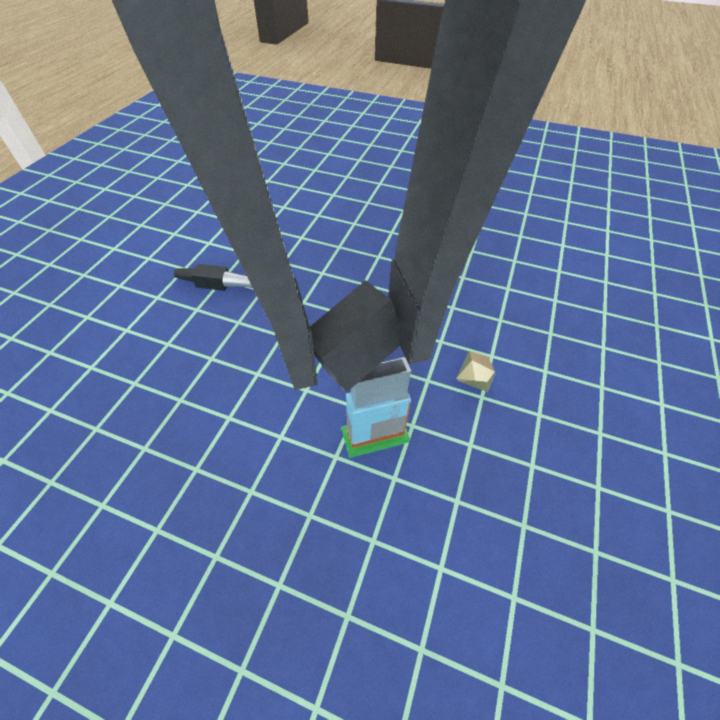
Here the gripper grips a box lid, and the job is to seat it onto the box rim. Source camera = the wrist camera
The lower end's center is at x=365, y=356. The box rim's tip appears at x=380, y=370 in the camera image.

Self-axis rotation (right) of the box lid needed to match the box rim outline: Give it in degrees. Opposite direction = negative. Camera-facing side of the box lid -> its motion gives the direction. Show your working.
Across its lower end, its midline runs from x=336, y=382 to x=393, y=332
Matched to the box rim, that would run from x=329, y=371 to x=401, y=341
So it's rolled about 22° right
Answer: -22
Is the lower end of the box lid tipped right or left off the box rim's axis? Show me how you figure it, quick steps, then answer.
Lower end at x=365, y=356
20 mm back along its center line: x=347, y=322
If it were straight, that would be at x=366, y=314
The difference has a component of 18.8 px left
At about 3.44 px/mm, that's 18.8 / 3.44 = 5.5 mm
Its top leans asin(5.5 / 20) = 16° that way, so its lower end points right
Answer: right
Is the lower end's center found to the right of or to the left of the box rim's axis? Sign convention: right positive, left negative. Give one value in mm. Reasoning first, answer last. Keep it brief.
Lower end at x=365, y=356, box rim at x=380, y=370
Gap along the axis ≈ 9.0 mm
Pushed straight on, it lands at x=364, y=372
Its miss has a component of 15.9 px left
Scale that way ≈ 2.88 px/mm
Offset = 15.9 / 2.88 = 5.5 mm
Answer: -5.5
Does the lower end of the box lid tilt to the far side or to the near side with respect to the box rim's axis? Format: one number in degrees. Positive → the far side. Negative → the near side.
8
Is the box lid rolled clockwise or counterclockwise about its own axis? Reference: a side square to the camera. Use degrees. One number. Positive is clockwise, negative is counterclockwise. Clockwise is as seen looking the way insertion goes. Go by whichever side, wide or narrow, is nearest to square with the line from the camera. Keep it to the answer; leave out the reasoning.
-16
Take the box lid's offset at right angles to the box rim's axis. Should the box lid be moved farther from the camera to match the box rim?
Yes
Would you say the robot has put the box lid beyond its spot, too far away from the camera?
No
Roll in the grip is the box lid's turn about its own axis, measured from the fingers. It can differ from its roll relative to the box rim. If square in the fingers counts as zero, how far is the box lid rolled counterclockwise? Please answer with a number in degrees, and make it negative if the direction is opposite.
22
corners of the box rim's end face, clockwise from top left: x=350, y=369, x=405, y=357, x=411, y=370, x=355, y=383
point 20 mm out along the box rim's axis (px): x=384, y=332
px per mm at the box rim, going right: 2.9
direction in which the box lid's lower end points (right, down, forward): [0.28, 0.49, 0.83]
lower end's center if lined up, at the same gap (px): x=382, y=354
